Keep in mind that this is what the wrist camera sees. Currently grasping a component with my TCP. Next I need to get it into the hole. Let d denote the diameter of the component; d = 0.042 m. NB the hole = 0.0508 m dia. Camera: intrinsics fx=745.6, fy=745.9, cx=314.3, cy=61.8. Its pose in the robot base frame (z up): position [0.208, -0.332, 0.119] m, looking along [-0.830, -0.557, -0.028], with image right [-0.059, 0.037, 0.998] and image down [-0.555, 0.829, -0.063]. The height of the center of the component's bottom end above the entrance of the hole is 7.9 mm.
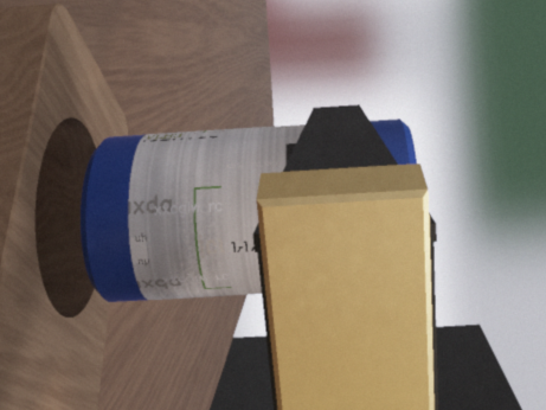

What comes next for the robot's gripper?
It's lined up and straight, so slide it straight in.
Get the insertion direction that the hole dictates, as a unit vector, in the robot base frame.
[0.00, 0.00, -1.00]
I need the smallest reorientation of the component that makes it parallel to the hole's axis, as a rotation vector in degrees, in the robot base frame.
[0, 0, 0]
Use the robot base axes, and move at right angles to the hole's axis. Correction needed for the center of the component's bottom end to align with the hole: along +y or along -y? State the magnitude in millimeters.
1 mm -y
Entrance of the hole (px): (74, 215)
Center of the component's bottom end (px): (105, 218)
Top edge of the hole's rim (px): (75, 118)
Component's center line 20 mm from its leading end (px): (181, 213)
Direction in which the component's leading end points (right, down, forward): [-1.00, 0.06, 0.03]
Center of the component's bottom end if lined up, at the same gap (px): (104, 213)
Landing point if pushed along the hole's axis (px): (75, 219)
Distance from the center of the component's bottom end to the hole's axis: 1 mm
